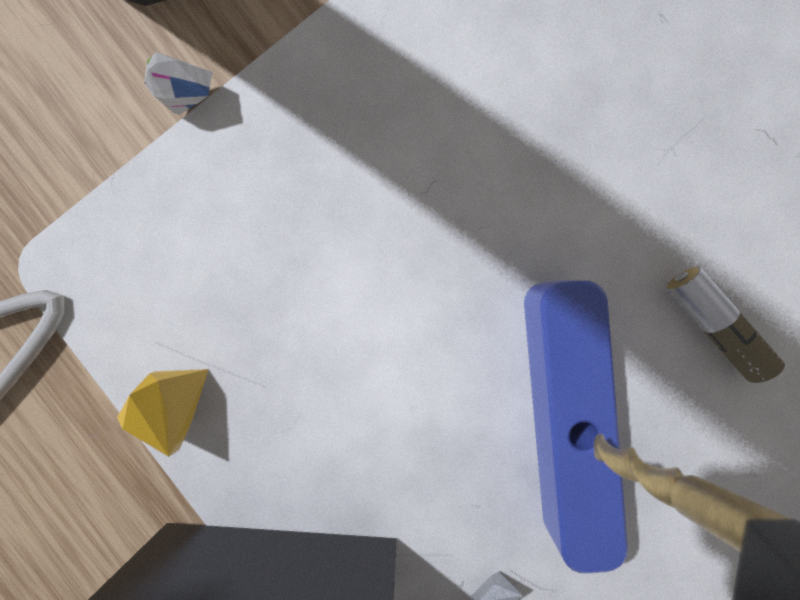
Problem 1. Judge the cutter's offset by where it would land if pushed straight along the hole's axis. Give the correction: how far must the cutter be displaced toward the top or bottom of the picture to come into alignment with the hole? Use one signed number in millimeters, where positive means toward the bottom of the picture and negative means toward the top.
+1 mm
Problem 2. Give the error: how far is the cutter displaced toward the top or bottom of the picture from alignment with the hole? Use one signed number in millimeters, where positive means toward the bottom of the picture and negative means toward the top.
-1 mm
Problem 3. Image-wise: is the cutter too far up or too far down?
Too far up
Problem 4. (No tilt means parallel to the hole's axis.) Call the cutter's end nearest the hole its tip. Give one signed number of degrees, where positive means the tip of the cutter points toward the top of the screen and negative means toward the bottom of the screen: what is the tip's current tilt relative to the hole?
-9
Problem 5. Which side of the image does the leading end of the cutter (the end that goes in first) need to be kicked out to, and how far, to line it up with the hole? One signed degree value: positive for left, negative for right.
2°
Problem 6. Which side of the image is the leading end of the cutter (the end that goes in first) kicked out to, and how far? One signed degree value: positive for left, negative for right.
-2°
